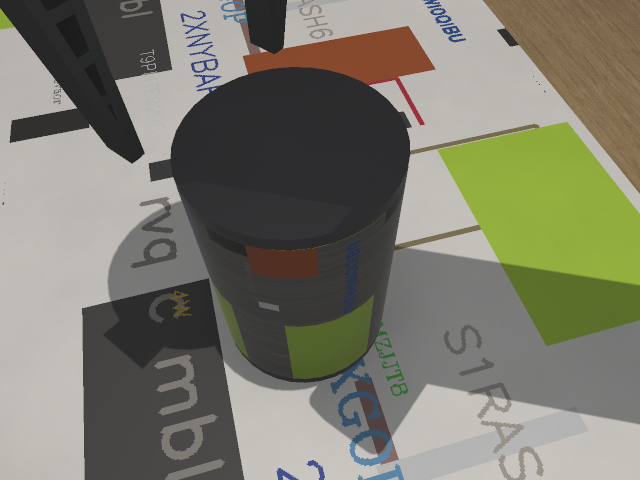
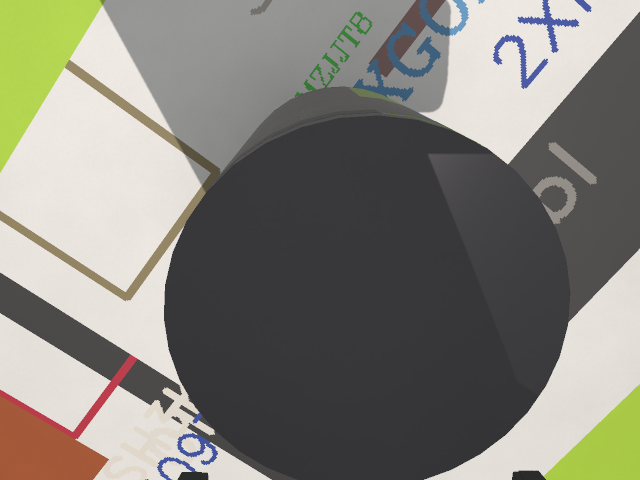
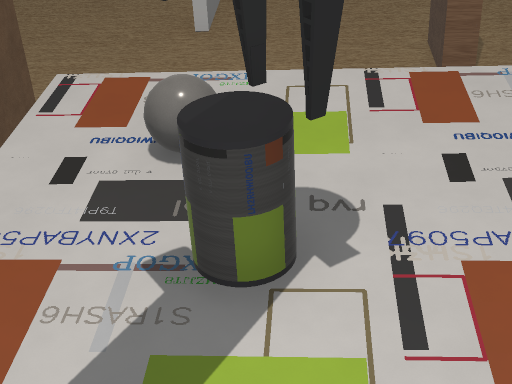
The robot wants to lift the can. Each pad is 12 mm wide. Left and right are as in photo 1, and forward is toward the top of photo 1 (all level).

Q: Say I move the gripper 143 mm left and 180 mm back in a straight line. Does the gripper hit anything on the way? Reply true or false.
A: true
